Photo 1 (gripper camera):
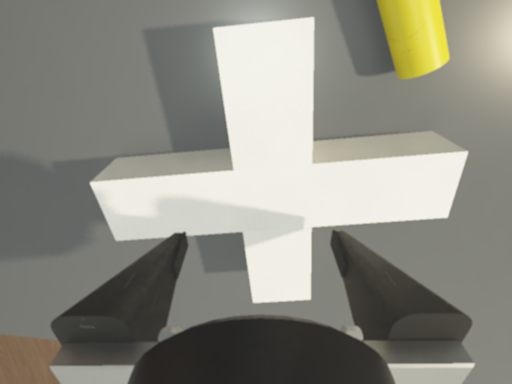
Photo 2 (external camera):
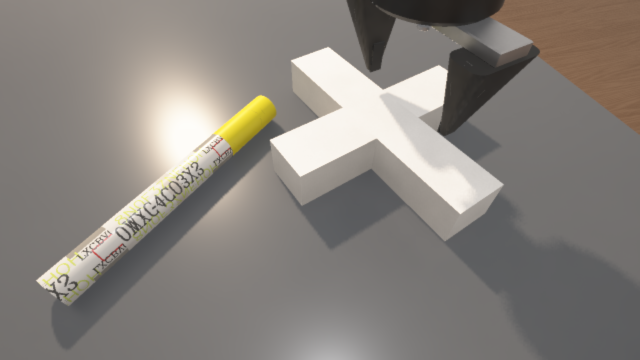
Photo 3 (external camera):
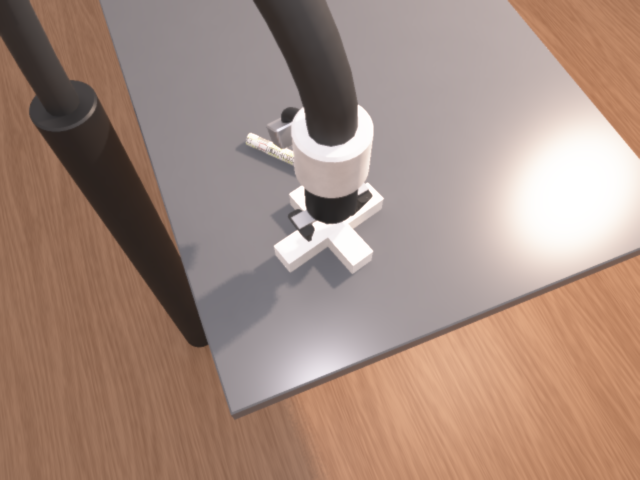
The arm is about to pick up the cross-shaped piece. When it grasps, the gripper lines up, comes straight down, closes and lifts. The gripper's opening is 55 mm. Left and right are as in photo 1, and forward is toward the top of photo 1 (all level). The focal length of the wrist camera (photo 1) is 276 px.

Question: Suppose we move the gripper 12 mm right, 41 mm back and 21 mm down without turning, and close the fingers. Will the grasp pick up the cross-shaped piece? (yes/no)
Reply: yes

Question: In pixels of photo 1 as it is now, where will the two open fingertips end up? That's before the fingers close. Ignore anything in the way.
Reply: [229, 274] and [334, 273]

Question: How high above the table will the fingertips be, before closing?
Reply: 13 mm

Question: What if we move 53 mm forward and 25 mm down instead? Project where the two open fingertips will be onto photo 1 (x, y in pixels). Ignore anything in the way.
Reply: [184, 81] and [335, 79]

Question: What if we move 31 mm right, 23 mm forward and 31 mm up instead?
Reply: [273, 249] and [499, 247]
